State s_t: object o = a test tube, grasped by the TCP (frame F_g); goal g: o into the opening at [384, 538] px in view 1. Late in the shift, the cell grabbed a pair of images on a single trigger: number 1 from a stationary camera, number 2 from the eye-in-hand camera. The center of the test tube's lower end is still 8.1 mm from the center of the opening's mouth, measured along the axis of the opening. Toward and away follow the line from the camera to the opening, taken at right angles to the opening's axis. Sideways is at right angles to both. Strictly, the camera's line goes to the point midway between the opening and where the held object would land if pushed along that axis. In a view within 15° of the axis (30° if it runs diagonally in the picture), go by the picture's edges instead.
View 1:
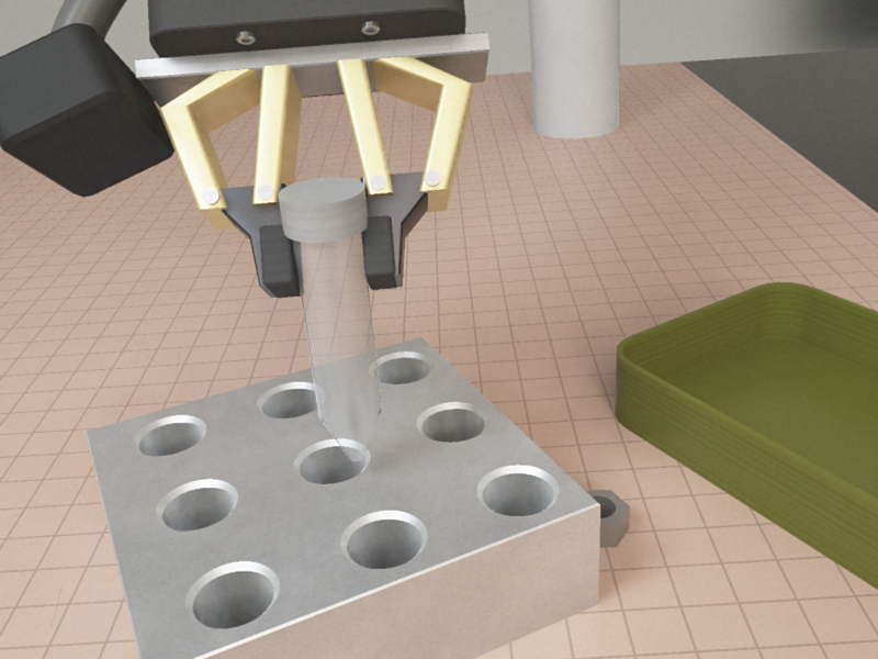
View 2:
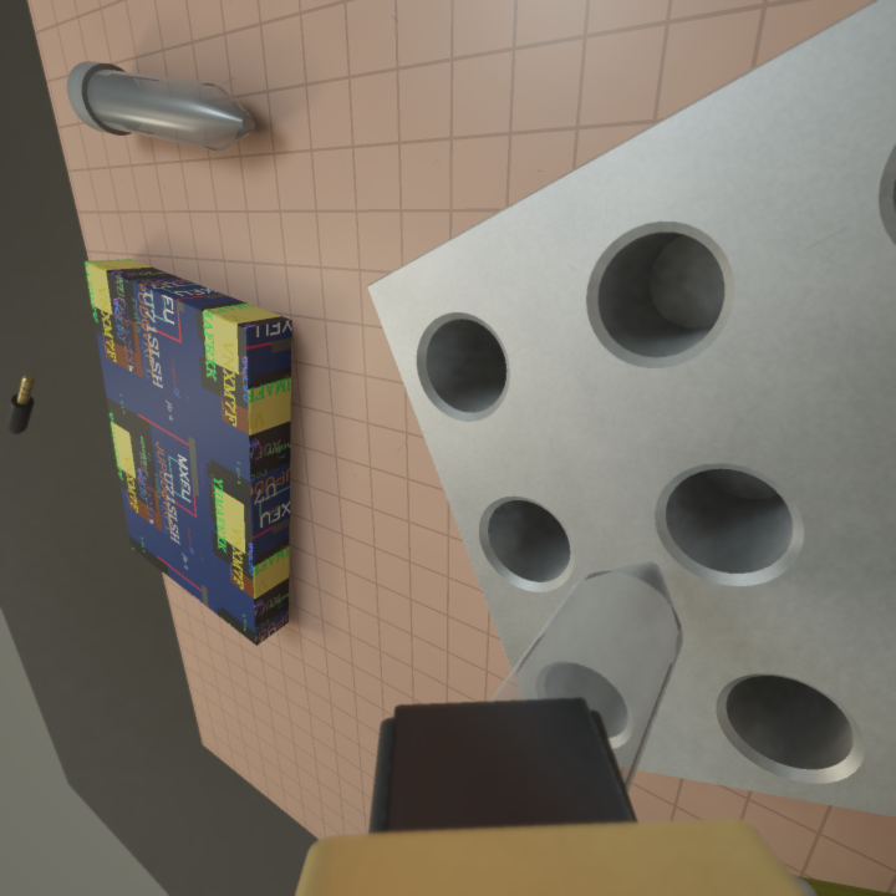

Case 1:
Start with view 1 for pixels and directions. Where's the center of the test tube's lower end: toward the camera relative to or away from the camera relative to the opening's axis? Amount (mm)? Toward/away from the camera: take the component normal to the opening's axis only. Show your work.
View 1: tip at (356, 457), opening at (384, 538)
View 2: tip at (649, 571), opening at (524, 545)
Let g be the gap along the axis, d the offset away from view 1's camera, and s the offset to the right in view 1
s ≈ -5.2 mm
In view 1 it looks 26.1 mm out along the axis: 0.77 g + 0.64 d + 0.01 s = 26.1
In view 2 it looks -13.4 mm out along the axis: 0.64 g - 0.5 d + 0.59 s = -13.4
Solving: g = 8.1 mm, d = 31.1 mm
So: away, 31.1 mm
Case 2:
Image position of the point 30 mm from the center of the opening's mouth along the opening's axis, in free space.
(373, 453)
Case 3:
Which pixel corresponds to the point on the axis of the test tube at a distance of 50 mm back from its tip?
(337, 315)
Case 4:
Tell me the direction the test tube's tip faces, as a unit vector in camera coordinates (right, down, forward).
[0.07, 0.89, 0.46]
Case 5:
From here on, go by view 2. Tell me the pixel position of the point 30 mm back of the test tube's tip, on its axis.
(596, 668)
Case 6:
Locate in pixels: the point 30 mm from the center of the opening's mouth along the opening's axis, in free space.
(457, 613)
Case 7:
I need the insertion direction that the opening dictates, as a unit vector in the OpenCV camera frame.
[0.55, -0.32, 0.77]
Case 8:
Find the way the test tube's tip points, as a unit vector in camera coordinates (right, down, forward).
[0.55, -0.32, 0.77]
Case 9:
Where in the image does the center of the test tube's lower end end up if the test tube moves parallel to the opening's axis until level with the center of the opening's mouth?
(659, 552)
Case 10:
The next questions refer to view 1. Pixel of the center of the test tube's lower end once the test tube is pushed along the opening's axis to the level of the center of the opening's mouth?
(359, 477)
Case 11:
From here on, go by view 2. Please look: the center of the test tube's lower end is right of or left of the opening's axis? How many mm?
right, 23.7 mm
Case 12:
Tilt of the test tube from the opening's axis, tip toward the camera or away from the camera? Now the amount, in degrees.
0 degrees
